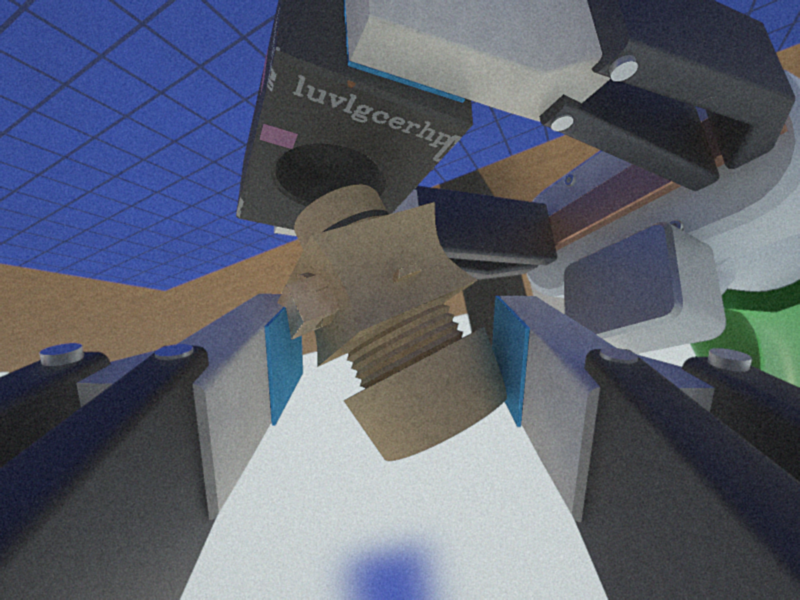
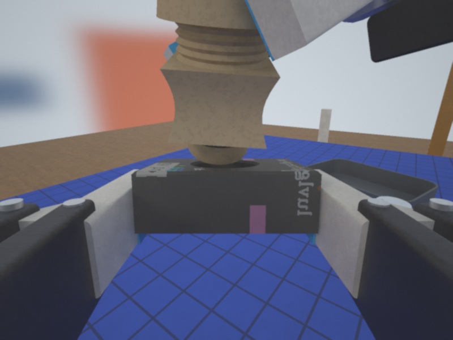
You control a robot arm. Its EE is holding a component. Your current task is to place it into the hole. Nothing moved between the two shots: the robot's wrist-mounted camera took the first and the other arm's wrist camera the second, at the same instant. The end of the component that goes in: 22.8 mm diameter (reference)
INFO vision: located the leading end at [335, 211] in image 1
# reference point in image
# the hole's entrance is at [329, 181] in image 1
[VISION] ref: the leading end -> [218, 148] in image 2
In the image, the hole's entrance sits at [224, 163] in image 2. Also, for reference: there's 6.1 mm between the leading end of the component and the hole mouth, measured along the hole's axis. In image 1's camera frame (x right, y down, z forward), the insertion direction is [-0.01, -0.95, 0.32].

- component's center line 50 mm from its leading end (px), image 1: [428, 392]
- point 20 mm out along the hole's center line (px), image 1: [325, 255]
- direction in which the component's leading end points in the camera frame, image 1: [-0.46, -0.88, 0.14]
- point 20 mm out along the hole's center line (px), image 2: [224, 112]
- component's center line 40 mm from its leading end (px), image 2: [223, 29]
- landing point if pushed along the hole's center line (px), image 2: [218, 164]
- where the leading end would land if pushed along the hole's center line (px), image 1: [336, 189]
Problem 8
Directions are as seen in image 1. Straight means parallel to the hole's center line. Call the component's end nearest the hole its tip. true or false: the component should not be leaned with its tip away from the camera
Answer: false
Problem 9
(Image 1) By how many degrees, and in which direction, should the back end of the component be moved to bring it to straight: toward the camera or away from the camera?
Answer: 5°, toward the camera
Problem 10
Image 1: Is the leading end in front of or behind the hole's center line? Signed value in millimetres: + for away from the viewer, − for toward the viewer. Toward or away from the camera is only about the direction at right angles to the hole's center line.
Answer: 3.2
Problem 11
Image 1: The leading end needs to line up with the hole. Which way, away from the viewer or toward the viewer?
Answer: toward
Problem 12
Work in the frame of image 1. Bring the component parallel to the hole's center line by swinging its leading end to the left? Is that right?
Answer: no
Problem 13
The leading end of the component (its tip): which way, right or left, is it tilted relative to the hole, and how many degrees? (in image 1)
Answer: Left, 28°
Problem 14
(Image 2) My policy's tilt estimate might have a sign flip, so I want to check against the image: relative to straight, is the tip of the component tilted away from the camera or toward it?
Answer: The tip is tilted away from the camera.
